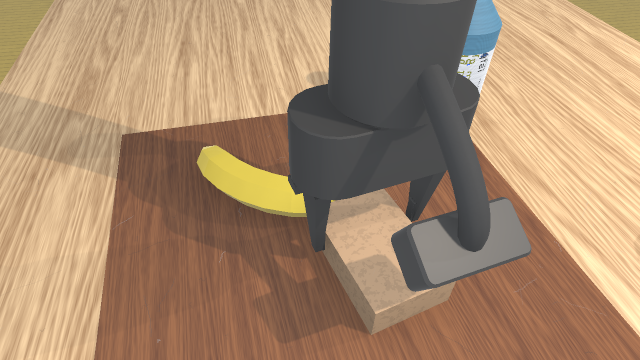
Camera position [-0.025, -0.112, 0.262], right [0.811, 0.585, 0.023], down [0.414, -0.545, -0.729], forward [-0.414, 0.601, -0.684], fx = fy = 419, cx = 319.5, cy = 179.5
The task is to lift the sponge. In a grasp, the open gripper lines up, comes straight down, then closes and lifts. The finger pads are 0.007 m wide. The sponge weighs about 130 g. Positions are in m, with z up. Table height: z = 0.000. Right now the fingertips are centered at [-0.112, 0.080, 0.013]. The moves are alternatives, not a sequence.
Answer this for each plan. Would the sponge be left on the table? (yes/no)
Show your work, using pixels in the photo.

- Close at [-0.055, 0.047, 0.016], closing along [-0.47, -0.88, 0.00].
Open fingertips: [368, 324] and [458, 282]
Their height above the table: 0.016 m
Way in: clear.
The fingers overlap it by 0.011 m from their tips.
Width at the pads: 0.062 m
Once gripped, the pads press on it head-on.
Weight: about 130 g
Center of mass: [376, 252], 0.047 m horizontally from the middle of where it's gripped
The pads can hold that.
Answer: no

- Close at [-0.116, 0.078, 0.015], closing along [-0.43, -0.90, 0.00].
Open fingertips: [320, 248] and [399, 214]
Their height above the table: 0.015 m
Way in: clear.
The fingers overlap it by 0.012 m from their tips.
Width at the pads: 0.062 m
Once gripped, the pads press on it head-on.
Weight: about 130 g
Center of mass: [376, 252], 0.022 m horizontally from the middle of where it's gripped
The pads can hold that.
Answer: no

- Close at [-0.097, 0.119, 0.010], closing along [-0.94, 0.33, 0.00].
Open fingertips: [377, 188] and [439, 243]
Their height above the table: 0.010 m
Way in: clear.
Between the pads: nothing. They close 0.005 m to the side of it.
Answer: yes
